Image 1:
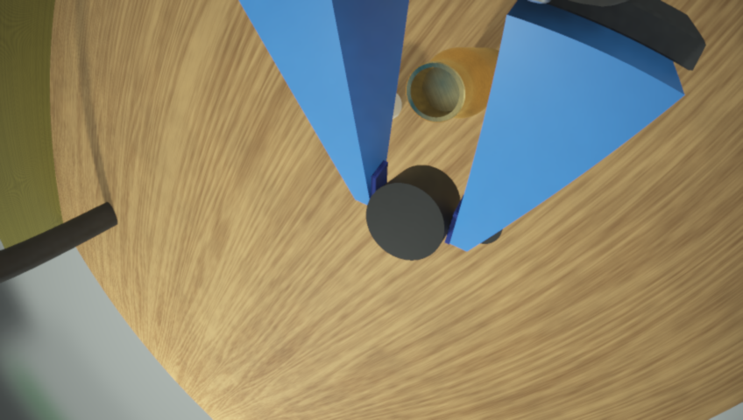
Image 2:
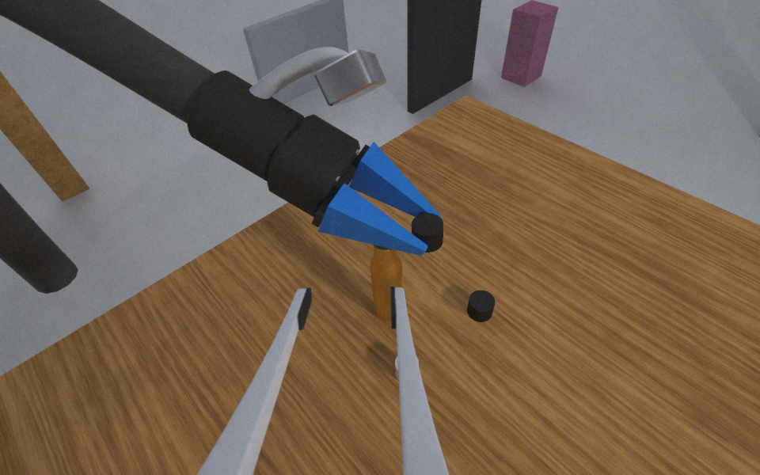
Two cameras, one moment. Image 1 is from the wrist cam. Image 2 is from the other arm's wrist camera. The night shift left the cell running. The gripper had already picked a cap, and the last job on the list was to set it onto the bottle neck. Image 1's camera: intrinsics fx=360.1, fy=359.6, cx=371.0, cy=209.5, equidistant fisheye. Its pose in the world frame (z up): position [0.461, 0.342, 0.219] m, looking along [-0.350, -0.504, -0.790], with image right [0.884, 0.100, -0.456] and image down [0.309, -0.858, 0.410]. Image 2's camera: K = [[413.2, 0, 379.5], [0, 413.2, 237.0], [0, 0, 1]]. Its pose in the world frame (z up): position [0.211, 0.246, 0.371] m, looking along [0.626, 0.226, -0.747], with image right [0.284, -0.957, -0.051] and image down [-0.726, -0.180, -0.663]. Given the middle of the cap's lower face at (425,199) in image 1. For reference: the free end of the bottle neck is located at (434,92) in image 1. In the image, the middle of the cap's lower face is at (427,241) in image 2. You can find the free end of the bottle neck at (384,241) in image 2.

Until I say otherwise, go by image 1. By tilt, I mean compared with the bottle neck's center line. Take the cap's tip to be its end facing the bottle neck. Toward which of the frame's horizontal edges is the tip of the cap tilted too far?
Toward the bottom edge
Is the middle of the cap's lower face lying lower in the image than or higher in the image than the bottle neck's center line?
lower
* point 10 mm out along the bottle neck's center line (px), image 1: (424,96)
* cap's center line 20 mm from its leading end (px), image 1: (403,223)
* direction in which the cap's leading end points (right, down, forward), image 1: [0.45, -0.37, 0.81]
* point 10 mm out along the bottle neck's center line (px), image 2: (384,234)
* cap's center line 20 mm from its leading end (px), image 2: (427,224)
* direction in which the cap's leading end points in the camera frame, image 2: [0.10, 0.67, 0.74]
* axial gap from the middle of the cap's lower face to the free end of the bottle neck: 5.5 mm
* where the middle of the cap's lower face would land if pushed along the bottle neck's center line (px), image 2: (427,245)
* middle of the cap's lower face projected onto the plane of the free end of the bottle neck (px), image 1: (430,193)
